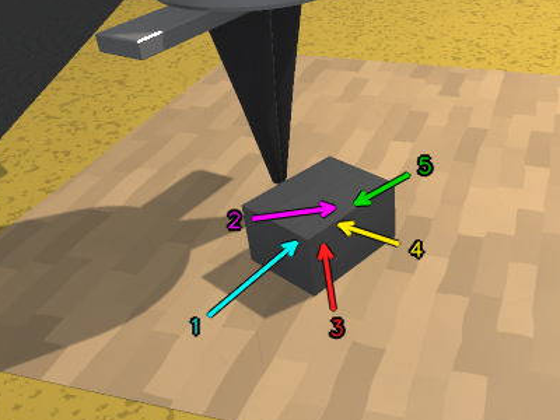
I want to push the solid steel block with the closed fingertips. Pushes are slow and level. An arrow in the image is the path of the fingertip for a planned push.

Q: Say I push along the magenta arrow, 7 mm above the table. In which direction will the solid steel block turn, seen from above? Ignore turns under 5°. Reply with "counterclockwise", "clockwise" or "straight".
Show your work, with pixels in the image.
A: The push goes from (254, 218) to (333, 207).
In the image, it goes mostly right.
The center of mass is at (322, 221). Projected to the push's height, it's at (323, 233).
The push's line passes above the center of mass.
Pushing right, above the center of mass, turns it clockwise.
Answer: clockwise
